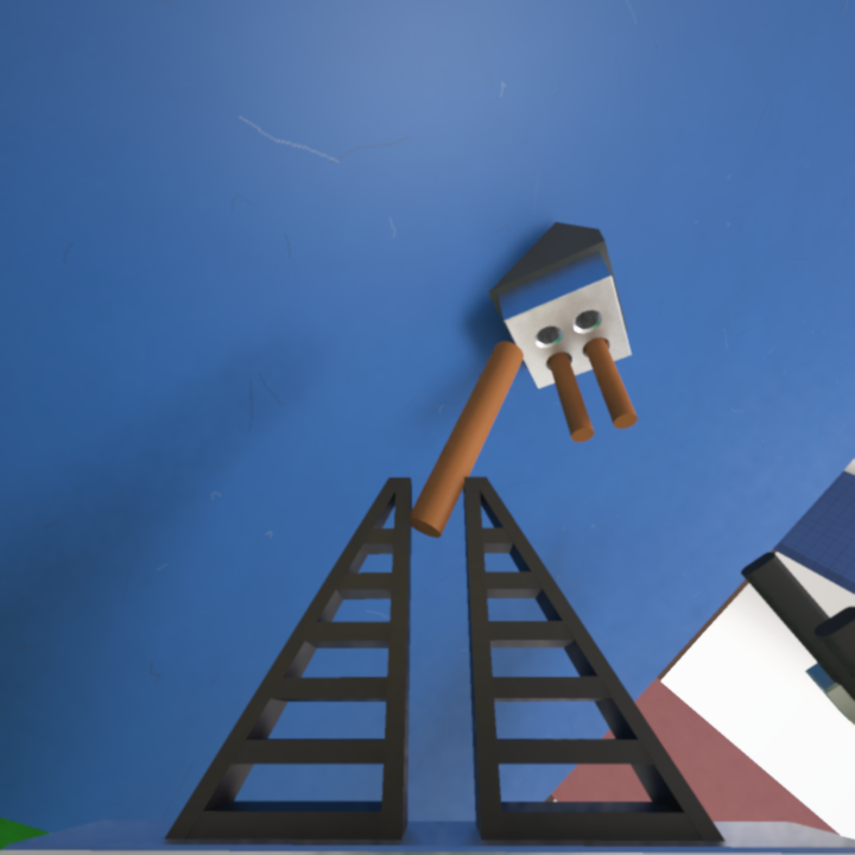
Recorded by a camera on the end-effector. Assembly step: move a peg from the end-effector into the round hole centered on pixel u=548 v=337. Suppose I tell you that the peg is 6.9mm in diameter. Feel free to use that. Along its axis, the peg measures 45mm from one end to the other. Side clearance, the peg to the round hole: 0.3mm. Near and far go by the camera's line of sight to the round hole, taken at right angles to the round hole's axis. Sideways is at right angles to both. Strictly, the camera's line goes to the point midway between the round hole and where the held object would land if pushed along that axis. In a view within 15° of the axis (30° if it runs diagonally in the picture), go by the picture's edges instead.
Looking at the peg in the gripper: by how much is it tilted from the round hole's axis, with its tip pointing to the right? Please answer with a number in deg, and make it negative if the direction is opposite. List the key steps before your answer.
Tip at [509, 352]
30 mm back along its center line: [456, 460]
If it were straight, that would be at [534, 460]
The difference has a component of 75.6 px to the left
At about 5.18 px/mm, that's 75.6 / 5.18 = 14.6 mm
Its tail end leans asin(14.6 / 30) = 29° that way, so its tip points to the right
So: 29
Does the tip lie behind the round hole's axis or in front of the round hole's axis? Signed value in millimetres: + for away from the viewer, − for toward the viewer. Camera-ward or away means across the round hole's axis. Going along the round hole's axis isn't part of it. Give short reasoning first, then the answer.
Tip at [509, 352], round hole at [548, 337]
Gap along the axis ≈ 40.4 mm
Pushed straight in, it lands at [486, 254]
Its miss has a component of 97.4 px toward the viewer
Scale that way ≈ 2.65 px/mm
Offset = 97.4 / 2.65 = 36.8 mm
So: -36.8
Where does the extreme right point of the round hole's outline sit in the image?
[560, 333]
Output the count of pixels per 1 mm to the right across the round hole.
3.2
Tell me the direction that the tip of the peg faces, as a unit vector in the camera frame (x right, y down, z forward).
[0.42, -0.78, 0.46]
